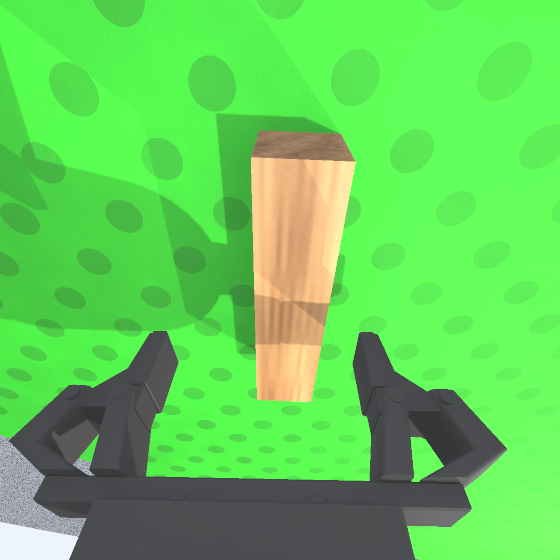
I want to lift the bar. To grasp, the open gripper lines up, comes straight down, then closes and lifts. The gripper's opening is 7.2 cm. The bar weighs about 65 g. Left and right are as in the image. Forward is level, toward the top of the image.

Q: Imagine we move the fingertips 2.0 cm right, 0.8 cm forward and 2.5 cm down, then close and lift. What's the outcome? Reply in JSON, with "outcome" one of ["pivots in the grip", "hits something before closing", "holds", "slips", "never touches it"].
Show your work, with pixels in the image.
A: Open fingertips: (230, 290) and (394, 290)
Their height above the table: 1.4 cm
Way in: clear.
The fingers overlap it by 1.7 cm from their tips.
Width at the pads: 2.8 cm
Once gripped, the pads press on it head-on.
Weight: about 65 g
Center of mass: (290, 294), 0.1 cm horizontally from the middle of where it's gripped
The pads can hold that.
Answer: {"outcome": "holds"}

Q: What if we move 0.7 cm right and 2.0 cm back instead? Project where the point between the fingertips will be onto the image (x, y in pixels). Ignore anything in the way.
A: (280, 377)

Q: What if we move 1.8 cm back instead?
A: (265, 373)

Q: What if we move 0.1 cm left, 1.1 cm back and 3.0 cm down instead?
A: (266, 313)

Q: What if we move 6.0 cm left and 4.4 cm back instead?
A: (143, 402)
